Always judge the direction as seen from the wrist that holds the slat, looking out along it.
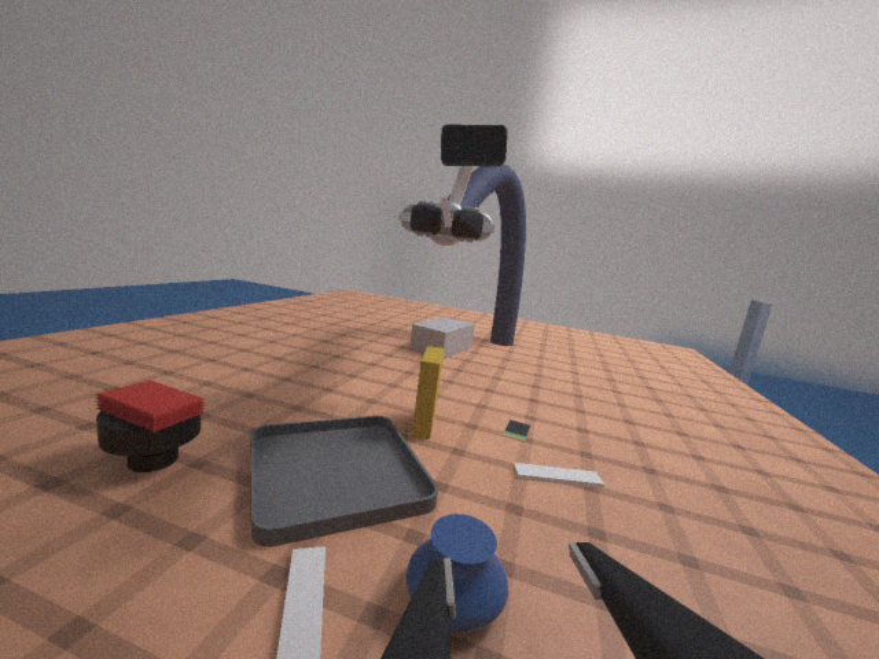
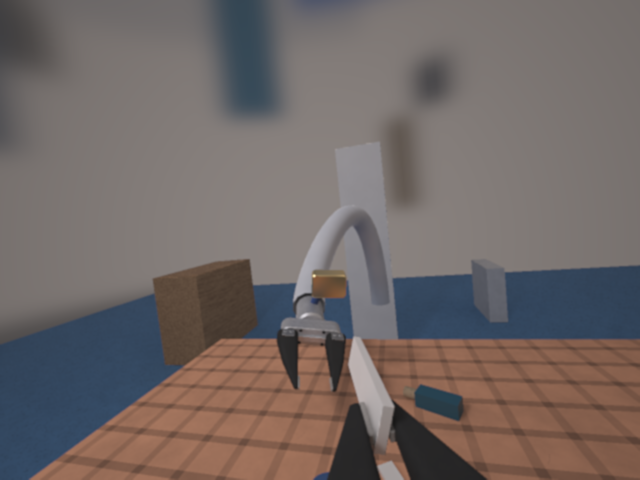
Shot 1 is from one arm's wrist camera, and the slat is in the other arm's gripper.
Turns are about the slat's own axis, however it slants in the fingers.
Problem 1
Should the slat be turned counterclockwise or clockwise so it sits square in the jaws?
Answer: Counterclockwise

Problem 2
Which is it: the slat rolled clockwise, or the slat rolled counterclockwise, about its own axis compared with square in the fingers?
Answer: Clockwise
